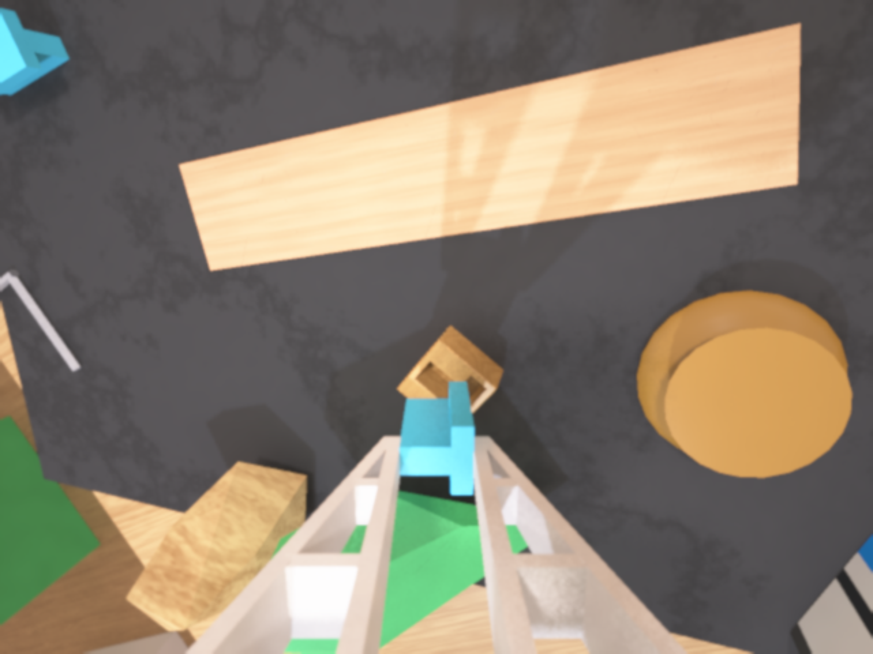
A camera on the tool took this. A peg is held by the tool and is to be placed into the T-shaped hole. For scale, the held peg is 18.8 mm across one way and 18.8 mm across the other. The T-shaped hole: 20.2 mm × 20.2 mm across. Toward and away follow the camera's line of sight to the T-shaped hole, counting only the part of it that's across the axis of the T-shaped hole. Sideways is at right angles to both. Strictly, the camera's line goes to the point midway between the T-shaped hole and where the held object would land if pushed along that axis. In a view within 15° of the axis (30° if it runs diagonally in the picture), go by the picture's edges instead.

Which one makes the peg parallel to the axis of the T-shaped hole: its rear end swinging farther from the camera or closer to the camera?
farther
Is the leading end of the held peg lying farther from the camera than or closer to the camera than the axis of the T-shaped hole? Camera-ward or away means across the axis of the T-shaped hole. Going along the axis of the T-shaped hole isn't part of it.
farther
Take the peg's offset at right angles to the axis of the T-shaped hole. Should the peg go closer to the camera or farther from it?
Closer
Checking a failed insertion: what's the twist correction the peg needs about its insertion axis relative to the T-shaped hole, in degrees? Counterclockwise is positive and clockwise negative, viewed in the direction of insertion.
-38°
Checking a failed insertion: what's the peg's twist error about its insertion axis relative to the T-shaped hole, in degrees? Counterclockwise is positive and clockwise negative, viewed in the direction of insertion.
38°
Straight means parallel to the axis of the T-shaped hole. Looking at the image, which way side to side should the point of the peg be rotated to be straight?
Right
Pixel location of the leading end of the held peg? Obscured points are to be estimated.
[436, 409]
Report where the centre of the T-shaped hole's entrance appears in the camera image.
[445, 389]
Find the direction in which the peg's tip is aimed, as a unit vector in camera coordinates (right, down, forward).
[0.00, -0.23, 0.97]
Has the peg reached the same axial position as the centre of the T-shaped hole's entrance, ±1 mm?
no
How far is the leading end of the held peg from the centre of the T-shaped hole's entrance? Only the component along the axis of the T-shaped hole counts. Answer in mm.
11 mm
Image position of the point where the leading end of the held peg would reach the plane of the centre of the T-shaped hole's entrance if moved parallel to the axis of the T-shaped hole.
[444, 395]
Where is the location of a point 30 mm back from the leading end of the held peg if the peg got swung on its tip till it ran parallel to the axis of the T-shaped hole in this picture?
[407, 461]
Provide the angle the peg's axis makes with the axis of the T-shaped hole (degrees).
16°
